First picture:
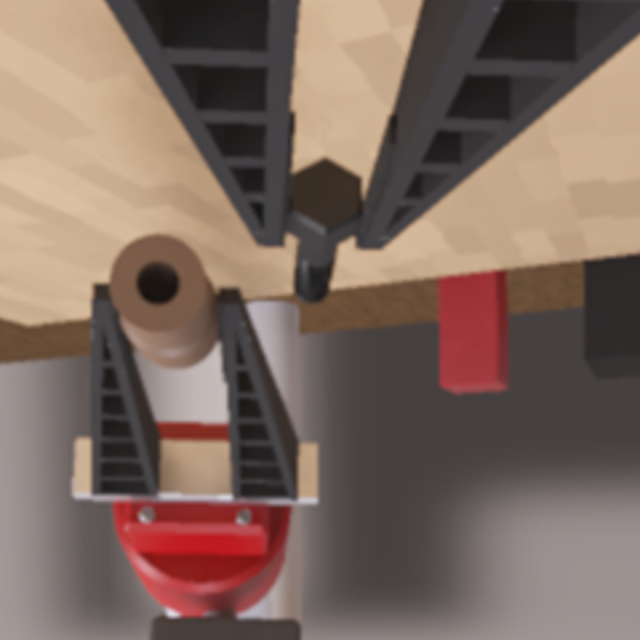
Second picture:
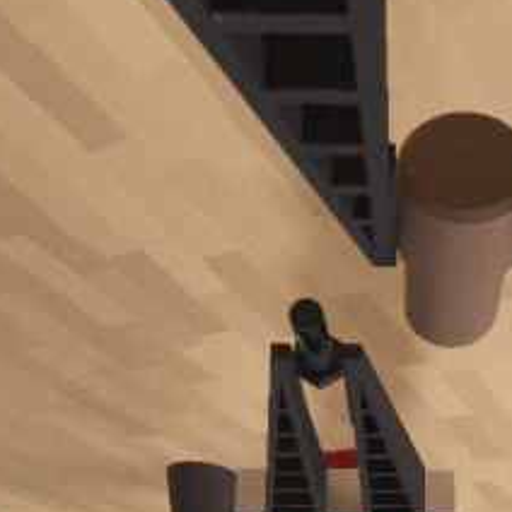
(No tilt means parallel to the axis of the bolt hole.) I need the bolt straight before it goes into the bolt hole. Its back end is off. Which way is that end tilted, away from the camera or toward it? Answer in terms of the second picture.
Away from the camera.
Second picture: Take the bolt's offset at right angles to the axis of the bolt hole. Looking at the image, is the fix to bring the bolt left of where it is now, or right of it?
The fix is to bring it right.
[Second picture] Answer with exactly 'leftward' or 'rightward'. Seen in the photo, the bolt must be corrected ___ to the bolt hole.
rightward
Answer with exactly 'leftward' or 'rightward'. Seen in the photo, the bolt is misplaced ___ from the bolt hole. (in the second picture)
leftward
